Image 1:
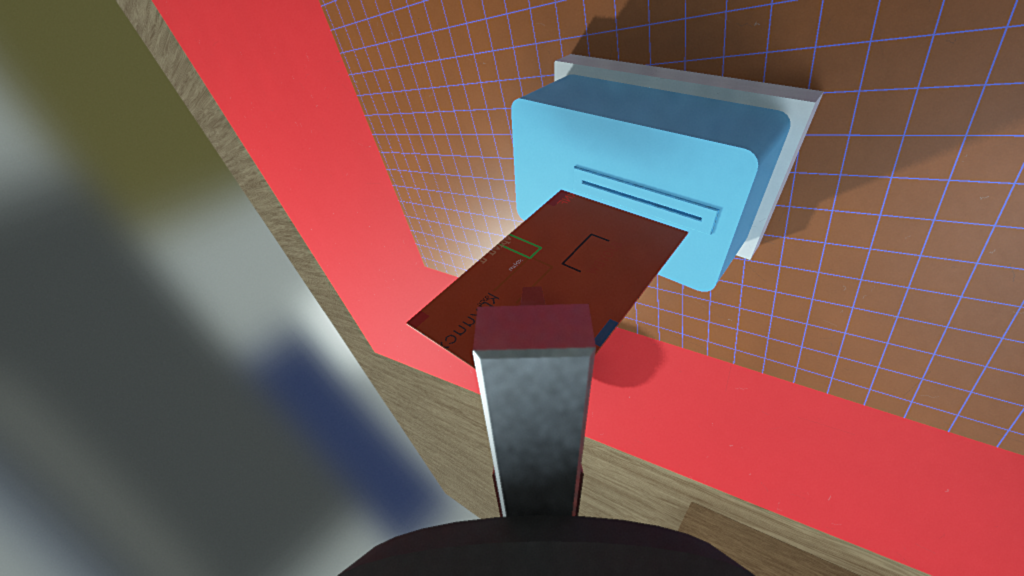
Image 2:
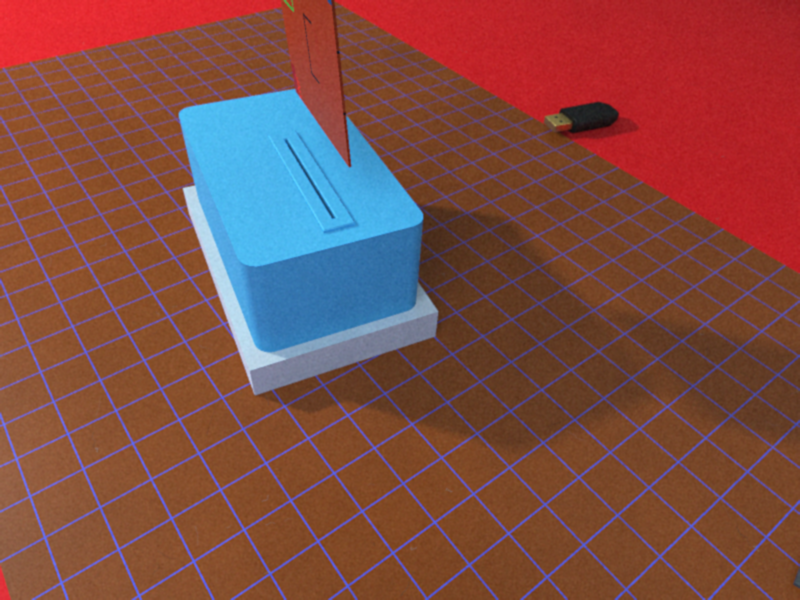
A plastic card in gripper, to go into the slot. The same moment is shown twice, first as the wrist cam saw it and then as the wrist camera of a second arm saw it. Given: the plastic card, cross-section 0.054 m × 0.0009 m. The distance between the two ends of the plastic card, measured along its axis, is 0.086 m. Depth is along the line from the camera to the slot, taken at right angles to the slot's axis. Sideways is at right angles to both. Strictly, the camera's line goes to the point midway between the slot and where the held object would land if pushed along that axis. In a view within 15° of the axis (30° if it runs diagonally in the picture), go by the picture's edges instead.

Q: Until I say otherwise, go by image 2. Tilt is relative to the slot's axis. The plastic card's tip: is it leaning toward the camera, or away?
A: away
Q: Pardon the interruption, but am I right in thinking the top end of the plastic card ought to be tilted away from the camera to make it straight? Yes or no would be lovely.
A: Yes
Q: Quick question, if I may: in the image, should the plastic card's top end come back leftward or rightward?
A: It should come back 4° rightward.
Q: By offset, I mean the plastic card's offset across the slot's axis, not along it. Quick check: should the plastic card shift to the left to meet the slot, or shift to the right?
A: It should shift to the left.
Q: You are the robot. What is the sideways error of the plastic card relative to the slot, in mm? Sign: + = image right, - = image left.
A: +5.8 mm
